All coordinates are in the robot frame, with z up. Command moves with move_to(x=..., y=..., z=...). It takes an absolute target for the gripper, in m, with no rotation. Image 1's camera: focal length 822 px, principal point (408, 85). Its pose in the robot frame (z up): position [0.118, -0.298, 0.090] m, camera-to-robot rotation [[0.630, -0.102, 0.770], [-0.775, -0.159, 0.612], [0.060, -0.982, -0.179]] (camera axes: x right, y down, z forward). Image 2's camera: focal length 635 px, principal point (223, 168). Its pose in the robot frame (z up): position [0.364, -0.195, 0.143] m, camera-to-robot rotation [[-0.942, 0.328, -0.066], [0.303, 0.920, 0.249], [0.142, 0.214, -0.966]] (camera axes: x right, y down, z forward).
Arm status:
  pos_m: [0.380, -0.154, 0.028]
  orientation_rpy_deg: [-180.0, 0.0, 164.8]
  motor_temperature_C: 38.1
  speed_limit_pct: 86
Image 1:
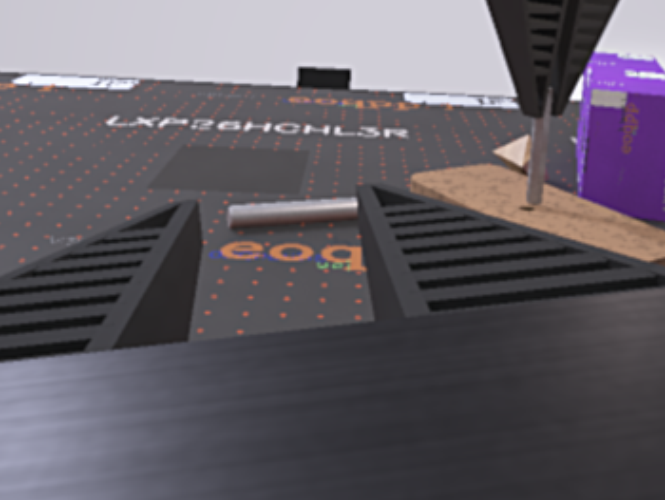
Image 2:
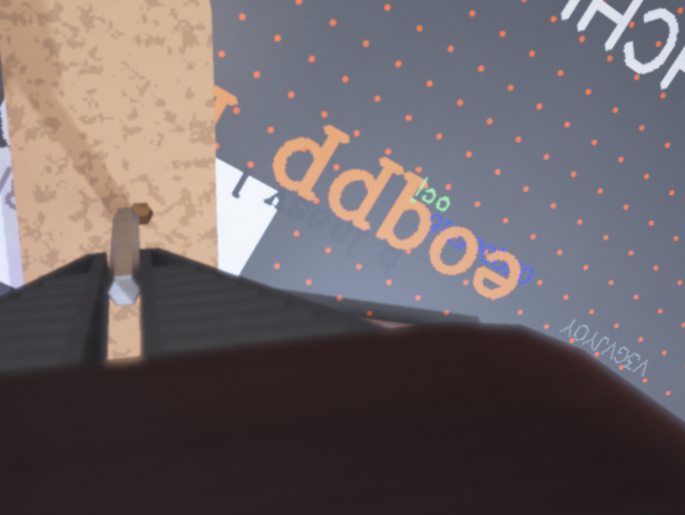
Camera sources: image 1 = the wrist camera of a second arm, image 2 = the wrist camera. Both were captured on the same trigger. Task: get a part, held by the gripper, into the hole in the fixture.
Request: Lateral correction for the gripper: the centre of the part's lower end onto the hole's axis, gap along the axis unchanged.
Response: move_to(x=0.376, y=-0.153, z=0.028)
